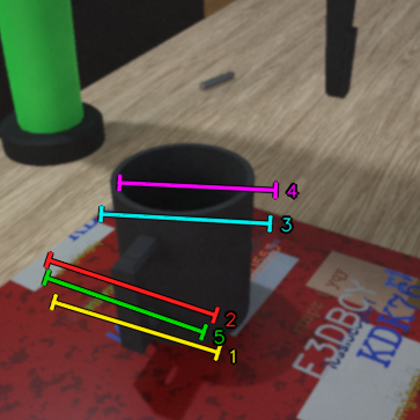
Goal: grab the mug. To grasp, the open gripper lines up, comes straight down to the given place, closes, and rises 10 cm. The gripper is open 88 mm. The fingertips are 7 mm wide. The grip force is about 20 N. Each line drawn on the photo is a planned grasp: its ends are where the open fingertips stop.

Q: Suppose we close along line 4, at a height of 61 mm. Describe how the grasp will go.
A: It slips out as the fingers close.
